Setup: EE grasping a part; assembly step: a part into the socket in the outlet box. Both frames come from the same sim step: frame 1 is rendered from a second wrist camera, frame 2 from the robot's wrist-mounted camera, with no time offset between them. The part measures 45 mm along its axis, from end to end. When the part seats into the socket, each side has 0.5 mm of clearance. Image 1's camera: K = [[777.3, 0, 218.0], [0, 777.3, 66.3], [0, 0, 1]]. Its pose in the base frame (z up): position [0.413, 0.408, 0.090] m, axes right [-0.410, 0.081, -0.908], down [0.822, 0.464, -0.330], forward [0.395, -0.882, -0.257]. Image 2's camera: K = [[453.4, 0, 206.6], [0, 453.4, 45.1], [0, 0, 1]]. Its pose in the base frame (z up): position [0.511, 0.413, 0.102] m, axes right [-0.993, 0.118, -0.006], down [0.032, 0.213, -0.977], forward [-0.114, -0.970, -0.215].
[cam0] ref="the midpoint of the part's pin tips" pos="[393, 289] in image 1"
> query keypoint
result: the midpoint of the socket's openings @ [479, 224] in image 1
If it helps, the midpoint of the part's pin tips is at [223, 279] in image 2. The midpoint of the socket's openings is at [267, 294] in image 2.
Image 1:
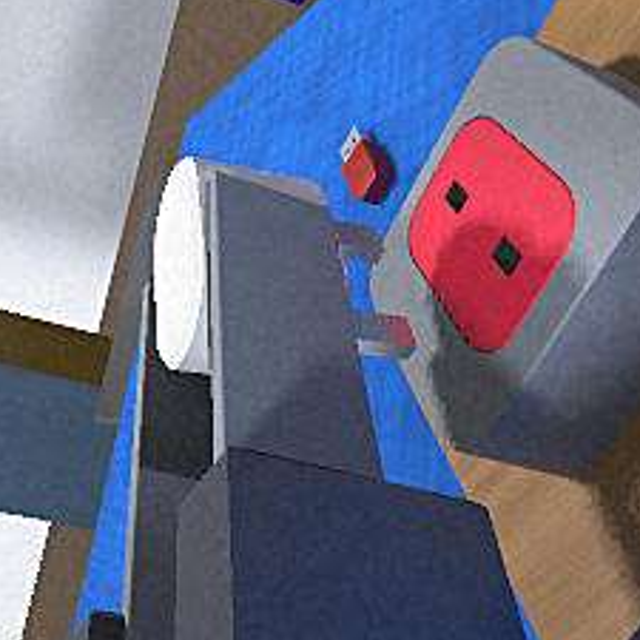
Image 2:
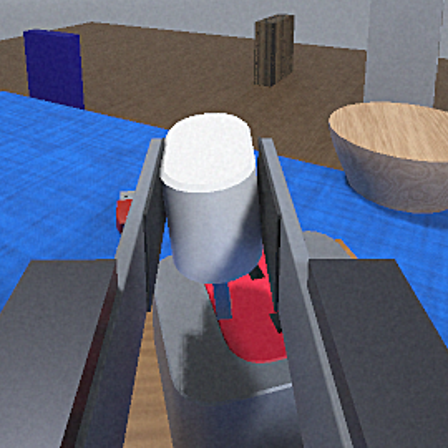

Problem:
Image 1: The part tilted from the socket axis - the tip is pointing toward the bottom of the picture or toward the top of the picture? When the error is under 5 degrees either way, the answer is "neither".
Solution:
up

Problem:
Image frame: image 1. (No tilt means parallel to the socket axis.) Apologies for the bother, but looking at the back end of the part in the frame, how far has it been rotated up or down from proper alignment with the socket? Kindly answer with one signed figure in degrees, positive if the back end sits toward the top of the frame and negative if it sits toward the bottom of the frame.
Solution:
-7°

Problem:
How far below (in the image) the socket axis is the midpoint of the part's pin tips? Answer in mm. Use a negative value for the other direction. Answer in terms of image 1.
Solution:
+17.1

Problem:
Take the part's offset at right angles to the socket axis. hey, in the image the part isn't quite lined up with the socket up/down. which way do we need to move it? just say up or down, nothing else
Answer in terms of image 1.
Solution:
up

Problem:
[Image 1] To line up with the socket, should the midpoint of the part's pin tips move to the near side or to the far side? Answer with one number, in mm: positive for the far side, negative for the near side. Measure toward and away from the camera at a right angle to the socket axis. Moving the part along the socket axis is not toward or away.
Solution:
-1.9

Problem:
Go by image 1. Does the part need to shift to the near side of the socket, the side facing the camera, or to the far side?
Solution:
near

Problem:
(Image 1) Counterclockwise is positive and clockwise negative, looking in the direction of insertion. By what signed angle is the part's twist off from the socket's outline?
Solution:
-15°
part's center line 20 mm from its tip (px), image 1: [298, 274]
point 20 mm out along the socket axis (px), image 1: [394, 195]
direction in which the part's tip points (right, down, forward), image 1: [0.94, 0.22, 0.25]
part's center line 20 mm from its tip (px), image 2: [216, 221]
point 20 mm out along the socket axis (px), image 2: [268, 239]
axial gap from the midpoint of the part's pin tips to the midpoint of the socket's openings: 13.7 mm
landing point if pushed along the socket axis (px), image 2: [223, 318]
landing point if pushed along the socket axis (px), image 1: [452, 307]

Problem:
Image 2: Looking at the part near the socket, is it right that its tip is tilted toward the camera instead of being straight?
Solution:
No
